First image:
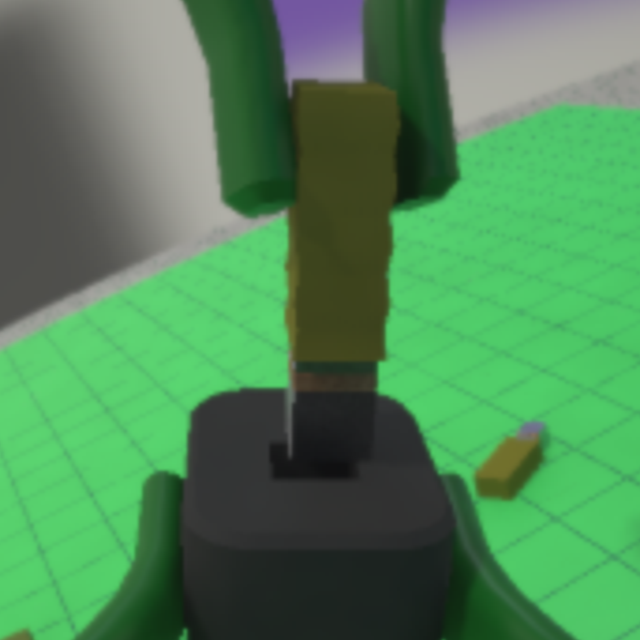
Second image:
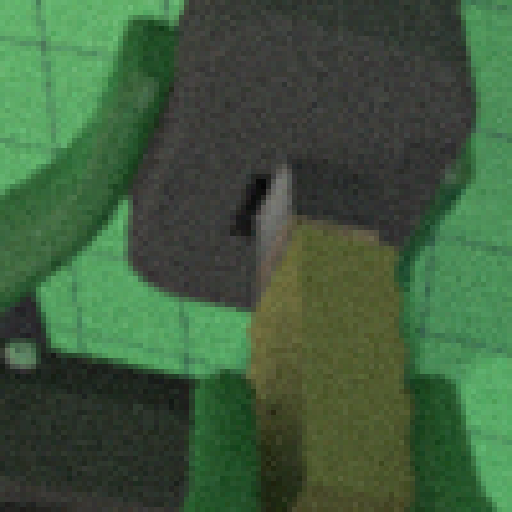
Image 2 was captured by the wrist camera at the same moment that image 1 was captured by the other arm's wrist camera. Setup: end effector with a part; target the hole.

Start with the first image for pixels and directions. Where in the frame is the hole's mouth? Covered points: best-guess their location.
(313, 460)

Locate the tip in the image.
(327, 445)

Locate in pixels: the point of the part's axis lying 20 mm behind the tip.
(334, 286)

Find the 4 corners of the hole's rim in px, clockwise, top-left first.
(268, 443), (351, 443), (361, 480), (272, 479)

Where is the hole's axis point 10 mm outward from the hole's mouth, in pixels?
(316, 381)

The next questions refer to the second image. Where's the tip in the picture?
(315, 193)

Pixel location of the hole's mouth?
(284, 213)

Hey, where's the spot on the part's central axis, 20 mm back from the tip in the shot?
(321, 337)

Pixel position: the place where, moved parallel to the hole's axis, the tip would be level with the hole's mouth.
(315, 192)

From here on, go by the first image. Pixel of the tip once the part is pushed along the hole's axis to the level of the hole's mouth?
(327, 446)

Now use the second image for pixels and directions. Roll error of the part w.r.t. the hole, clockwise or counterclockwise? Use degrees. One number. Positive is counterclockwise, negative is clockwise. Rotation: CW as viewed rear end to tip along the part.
0

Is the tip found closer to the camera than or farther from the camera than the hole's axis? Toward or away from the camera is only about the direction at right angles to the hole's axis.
closer

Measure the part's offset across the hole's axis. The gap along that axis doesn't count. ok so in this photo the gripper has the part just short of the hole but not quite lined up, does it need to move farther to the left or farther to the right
farther to the left

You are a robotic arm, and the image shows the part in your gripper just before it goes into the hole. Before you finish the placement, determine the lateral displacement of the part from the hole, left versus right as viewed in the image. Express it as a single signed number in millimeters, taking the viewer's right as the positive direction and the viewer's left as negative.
+3.4 mm
